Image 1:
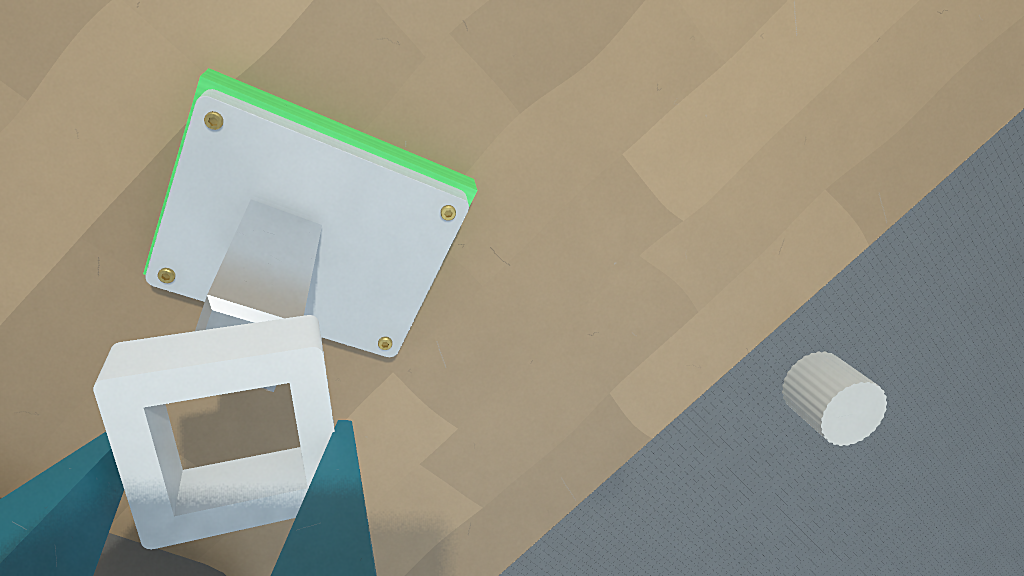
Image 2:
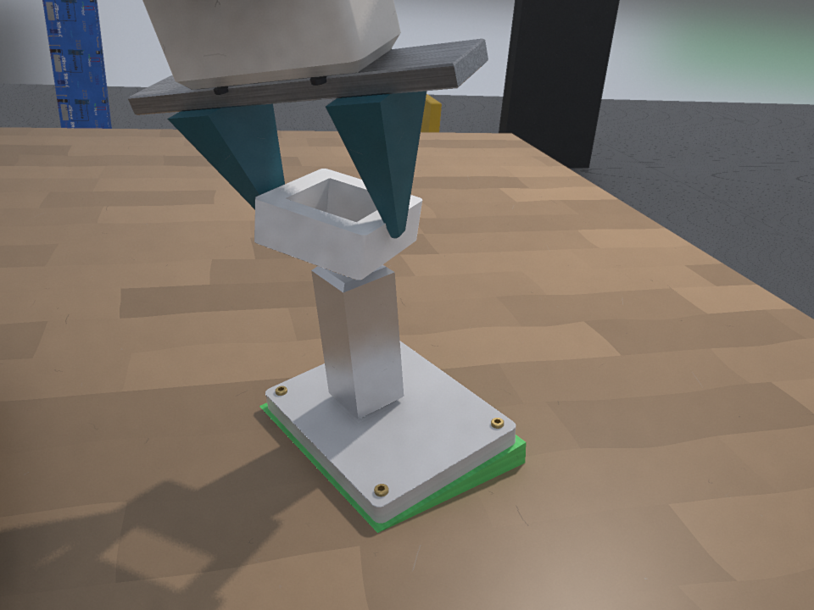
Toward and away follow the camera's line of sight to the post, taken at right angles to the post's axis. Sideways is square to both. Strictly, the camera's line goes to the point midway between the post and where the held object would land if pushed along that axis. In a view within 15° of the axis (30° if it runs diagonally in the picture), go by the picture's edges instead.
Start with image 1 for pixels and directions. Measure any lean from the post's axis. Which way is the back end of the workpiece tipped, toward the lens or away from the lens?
Toward the lens

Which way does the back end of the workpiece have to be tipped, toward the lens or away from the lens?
Away from the lens

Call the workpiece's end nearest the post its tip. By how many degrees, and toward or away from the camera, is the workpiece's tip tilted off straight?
9 degrees, away from the camera.

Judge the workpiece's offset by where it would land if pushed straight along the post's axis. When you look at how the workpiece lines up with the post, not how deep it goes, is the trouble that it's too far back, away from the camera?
Yes

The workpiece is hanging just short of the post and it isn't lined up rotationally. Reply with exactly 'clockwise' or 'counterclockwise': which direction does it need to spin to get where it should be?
clockwise

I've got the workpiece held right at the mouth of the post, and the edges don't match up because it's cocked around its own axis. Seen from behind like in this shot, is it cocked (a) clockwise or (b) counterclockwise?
b

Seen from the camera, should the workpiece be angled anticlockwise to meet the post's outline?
No

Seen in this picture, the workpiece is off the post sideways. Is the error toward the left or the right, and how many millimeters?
Toward the right, 2.5 mm

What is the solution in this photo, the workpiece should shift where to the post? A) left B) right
A

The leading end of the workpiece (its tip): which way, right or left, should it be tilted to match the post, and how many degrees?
Right, 6°

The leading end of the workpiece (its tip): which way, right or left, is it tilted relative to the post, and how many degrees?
Left, 6°

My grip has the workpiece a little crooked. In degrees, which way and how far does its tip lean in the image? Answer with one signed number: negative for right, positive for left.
6°
